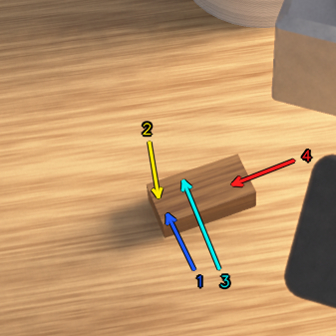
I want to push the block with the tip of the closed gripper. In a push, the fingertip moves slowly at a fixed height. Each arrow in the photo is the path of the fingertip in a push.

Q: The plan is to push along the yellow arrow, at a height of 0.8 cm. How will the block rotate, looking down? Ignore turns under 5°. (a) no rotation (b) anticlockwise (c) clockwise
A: b

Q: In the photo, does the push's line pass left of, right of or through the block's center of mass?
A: Left of it

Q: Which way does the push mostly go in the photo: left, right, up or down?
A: down
